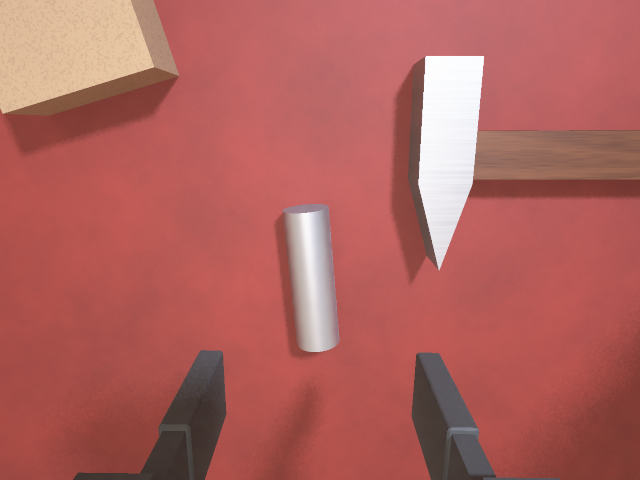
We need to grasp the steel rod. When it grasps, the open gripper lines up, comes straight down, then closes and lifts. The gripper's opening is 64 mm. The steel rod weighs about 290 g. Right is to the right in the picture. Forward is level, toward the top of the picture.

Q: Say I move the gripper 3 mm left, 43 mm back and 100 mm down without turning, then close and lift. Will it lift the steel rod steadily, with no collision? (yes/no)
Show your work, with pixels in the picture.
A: Open fingertips: (261, 349) and (369, 350)
Their height above the table: 9 mm
Way in: clear.
The fingers overlap it by 16 mm from their tips.
Width at the pads: 24 mm
Once gripped, the pads press on it head-on.
Weight: about 290 g
Center of mass: (312, 277), 39 mm horizontally from the middle of where it's gripped
The pads can hold that.
Answer: yes

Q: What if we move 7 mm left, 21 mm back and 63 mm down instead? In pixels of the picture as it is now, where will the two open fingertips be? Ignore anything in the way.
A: (240, 345) and (369, 347)

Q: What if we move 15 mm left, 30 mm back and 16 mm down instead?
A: (199, 425) and (362, 427)

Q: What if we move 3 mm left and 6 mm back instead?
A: (216, 397) and (403, 399)

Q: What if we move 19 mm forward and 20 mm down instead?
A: (234, 307) and (405, 309)

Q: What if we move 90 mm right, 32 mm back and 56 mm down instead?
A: (439, 373) and (570, 375)

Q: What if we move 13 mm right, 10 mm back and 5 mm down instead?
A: (265, 401) and (445, 403)

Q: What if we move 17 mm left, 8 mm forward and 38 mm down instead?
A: (202, 314) and (354, 316)

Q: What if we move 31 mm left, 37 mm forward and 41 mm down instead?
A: (166, 245) and (322, 246)
